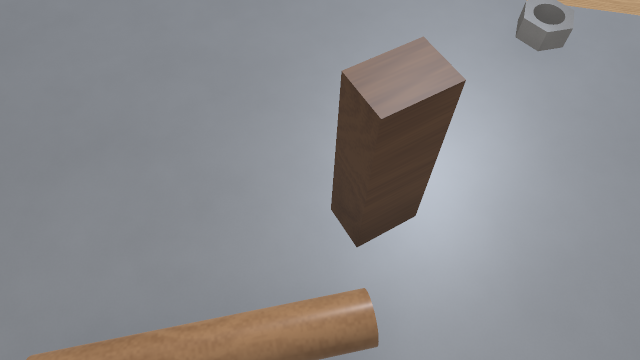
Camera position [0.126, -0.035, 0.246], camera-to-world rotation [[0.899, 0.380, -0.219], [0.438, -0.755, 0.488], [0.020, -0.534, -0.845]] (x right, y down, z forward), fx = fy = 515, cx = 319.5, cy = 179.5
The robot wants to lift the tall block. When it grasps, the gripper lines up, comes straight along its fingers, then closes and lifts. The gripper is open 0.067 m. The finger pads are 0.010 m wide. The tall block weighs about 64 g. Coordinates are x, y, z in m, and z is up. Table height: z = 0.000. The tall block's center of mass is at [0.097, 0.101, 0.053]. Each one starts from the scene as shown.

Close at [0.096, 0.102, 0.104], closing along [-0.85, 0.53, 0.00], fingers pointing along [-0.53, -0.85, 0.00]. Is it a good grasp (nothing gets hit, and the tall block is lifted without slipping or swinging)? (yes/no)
yes

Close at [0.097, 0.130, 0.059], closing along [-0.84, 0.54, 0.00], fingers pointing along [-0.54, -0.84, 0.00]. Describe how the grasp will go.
The fingers miss it, and close on air.
